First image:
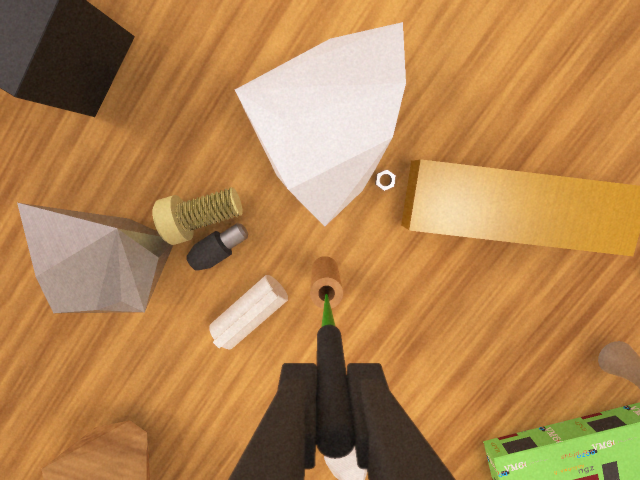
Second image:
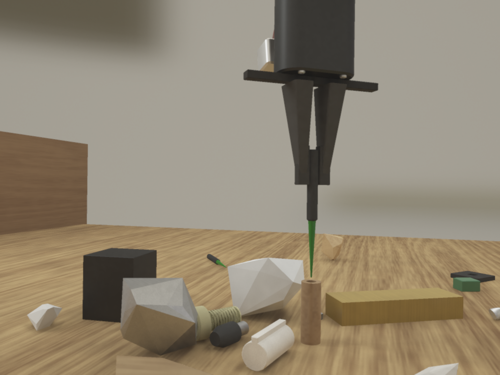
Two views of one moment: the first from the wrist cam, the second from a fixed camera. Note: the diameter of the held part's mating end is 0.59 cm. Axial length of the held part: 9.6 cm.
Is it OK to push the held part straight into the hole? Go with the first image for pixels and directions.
Yes. It's lined up and straight, so guide it straight in.
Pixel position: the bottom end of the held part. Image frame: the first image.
(326, 295)
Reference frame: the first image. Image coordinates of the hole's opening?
(326, 293)
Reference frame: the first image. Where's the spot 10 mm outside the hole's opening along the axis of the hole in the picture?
(327, 300)
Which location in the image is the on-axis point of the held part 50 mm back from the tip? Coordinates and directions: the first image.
(329, 344)
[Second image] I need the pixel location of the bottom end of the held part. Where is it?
(311, 277)
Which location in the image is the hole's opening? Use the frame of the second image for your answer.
(311, 281)
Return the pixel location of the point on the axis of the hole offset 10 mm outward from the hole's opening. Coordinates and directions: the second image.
(311, 268)
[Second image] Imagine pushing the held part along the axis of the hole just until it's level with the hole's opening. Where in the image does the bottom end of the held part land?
(311, 281)
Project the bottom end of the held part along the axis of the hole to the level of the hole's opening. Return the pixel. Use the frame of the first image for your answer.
(326, 293)
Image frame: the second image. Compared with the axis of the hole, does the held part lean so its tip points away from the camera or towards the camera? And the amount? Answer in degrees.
0 degrees
